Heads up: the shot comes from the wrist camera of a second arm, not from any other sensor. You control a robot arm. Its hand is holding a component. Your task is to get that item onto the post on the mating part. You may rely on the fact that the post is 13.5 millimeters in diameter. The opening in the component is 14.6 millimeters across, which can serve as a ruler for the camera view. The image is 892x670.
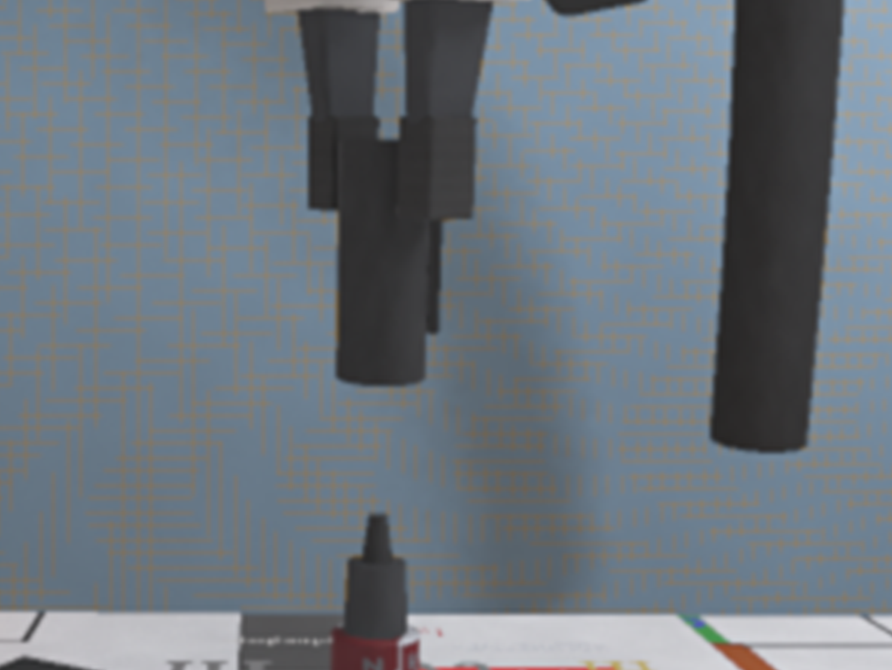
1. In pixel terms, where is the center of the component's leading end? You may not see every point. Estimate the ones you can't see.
(380, 378)
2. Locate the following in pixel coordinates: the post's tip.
(377, 514)
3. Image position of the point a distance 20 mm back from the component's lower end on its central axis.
(382, 279)
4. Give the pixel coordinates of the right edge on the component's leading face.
(425, 379)
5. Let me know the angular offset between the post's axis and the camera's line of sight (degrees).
79
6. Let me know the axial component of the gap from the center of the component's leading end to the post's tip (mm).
28.2
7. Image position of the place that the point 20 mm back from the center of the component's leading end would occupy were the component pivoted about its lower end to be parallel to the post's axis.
(382, 279)
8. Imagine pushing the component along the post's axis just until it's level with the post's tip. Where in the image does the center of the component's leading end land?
(377, 514)
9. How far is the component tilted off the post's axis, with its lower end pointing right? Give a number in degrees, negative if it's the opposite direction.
0
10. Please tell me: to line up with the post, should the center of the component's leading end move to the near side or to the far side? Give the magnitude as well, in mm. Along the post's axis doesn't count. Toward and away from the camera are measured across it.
Hard to tell from this view: somewhere between 4.0 mm to the near side and 10.0 mm to the far side. I'd look again from closer, or from another side.
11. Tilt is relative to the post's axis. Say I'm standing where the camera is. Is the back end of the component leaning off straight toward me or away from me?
Toward
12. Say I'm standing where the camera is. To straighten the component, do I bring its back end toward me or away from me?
Away
